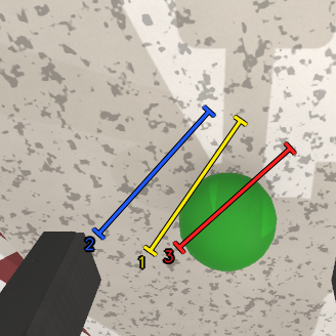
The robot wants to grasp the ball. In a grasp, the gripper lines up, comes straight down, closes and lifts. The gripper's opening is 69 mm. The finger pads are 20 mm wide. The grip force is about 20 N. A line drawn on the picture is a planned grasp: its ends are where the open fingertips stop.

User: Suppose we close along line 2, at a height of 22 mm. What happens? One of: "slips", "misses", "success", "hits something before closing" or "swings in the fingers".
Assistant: misses
